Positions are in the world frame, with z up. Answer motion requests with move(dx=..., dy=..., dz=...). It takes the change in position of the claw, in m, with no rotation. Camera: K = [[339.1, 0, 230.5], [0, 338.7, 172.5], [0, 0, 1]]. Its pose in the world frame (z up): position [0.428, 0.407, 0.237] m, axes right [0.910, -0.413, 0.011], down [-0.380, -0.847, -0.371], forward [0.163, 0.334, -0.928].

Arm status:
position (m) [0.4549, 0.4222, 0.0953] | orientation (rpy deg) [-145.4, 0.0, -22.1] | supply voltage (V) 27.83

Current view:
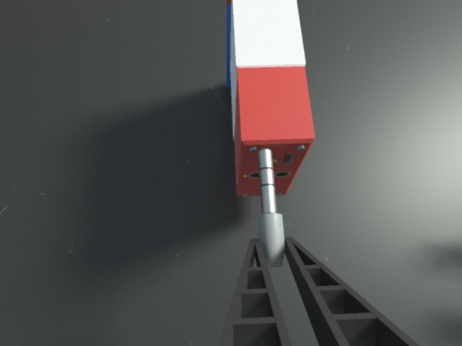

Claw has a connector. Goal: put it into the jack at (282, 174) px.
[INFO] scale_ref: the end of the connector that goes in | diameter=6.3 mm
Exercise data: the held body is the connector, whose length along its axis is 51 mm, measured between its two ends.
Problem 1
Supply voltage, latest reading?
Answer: 27.83 V
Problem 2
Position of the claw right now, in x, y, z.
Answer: [0.4549, 0.4222, 0.0953]
